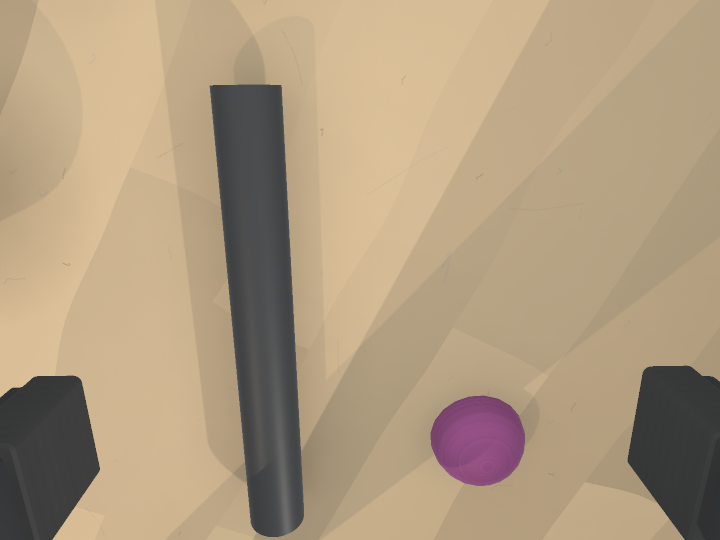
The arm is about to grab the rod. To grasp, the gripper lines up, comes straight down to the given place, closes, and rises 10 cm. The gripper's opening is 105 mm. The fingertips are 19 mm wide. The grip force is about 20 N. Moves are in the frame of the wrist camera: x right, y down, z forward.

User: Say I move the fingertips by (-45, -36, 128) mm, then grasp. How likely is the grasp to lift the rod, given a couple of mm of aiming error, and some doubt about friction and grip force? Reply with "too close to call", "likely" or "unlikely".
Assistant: likely

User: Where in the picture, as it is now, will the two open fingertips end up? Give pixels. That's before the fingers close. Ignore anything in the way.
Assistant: (139, 257) and (378, 253)

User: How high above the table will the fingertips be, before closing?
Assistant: 9 mm
